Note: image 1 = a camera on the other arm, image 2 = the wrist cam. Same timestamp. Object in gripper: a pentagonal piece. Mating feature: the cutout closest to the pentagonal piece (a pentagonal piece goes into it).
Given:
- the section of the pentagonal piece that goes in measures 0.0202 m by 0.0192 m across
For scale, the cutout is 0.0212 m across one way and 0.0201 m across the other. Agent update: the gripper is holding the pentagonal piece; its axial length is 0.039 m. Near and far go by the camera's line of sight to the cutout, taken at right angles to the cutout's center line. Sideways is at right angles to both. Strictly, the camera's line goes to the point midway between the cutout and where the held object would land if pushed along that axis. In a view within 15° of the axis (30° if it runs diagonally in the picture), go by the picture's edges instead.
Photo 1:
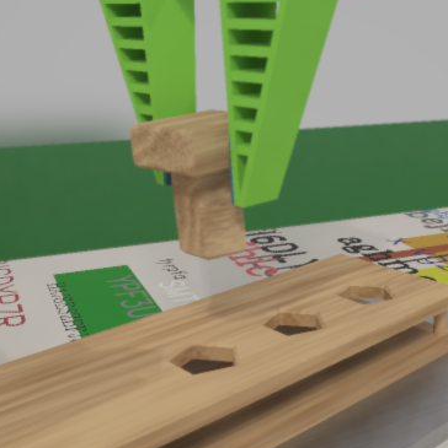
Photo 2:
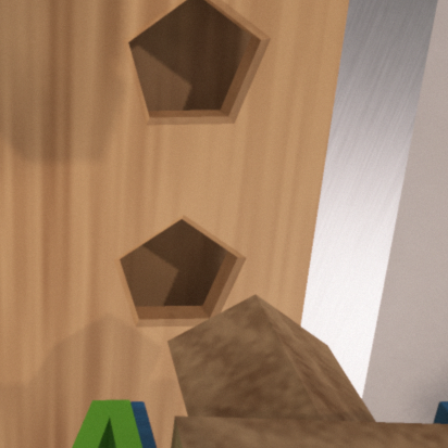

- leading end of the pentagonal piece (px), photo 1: (216, 249)
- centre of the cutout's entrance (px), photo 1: (204, 356)
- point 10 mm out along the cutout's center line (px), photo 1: (203, 325)
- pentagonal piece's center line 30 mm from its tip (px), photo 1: (205, 150)
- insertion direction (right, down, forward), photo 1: [-0.01, 0.96, 0.27]
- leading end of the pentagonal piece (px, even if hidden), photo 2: (241, 358)
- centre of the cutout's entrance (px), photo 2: (178, 278)
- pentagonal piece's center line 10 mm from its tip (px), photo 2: (264, 412)
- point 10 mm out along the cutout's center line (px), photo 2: (192, 306)
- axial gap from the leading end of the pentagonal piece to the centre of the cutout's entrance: 32.9 mm
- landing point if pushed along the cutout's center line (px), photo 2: (181, 250)
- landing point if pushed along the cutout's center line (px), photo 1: (219, 350)
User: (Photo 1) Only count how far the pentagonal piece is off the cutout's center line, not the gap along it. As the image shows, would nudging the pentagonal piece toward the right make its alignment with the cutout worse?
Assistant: Yes
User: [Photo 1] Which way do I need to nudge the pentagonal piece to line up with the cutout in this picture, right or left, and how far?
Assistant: Left, 4.4 mm
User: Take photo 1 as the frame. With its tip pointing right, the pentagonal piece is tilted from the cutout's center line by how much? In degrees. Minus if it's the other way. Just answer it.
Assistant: 5
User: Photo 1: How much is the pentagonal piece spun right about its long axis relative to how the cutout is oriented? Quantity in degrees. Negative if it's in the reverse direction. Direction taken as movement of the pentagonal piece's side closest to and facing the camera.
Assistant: -1
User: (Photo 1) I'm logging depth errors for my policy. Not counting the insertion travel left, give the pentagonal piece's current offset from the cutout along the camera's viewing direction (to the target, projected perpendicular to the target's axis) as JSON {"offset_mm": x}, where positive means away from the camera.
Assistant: {"offset_mm": 3.3}
